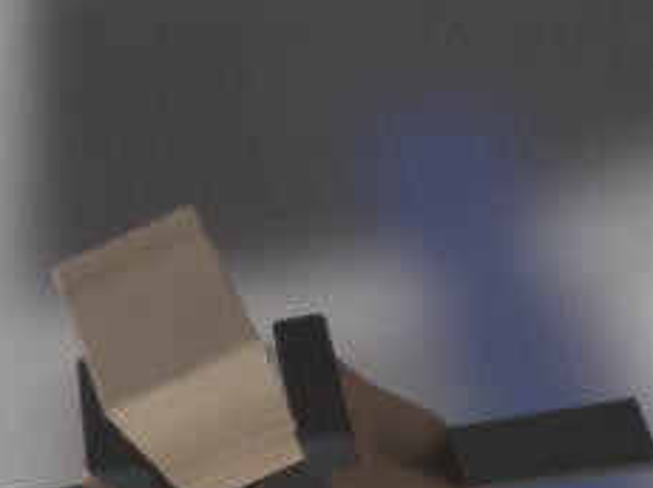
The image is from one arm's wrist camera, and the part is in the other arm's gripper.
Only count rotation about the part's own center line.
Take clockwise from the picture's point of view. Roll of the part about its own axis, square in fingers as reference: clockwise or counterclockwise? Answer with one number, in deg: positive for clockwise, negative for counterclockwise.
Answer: -15

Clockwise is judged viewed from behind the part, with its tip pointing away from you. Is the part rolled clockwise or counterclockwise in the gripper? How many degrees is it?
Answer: clockwise, 15°
